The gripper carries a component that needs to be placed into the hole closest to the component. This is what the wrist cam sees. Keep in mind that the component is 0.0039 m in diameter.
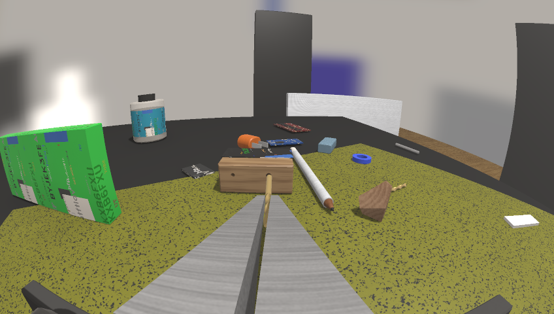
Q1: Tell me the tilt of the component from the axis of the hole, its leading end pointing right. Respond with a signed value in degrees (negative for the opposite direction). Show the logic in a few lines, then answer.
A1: Leading end at [269, 176]
50 mm back along its center line: [266, 223]
If it were straight, that would be at [266, 214]
The difference has a component of 1.0 px right
At about 1.87 px/mm, that's 1.0 / 1.87 = 0.5 mm
Its tail end leans asin(0.5 / 50) = 1° that way, so its leading end points left
Answer: -1
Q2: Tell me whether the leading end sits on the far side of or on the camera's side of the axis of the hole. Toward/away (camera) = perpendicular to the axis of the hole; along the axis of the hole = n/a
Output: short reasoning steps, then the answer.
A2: Leading end at [269, 176], hole at [268, 175]
Gap along the axis ≈ 14.6 mm
Pushed straight in, it lands at [269, 169]
Its miss has a component of 6.5 px towards the camera
Scale that way ≈ 1.16 px/mm
Offset = 6.5 / 1.16 = 5.6 mm
Answer: Camera's side
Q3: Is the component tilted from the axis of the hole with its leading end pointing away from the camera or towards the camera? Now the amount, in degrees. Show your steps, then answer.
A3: If it were straight, the component would be seen about 24° from end-on
It's seen about 30° from end-on
Its tail end leans 30 - 24 = 6° away from the camera, so its leading end points towards the camera
Answer: 6° towards
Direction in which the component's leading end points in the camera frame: [0.00, -0.43, 0.90]
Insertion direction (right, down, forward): [0.00, -0.32, 0.95]
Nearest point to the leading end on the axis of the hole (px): [268, 183]
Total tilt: 7°
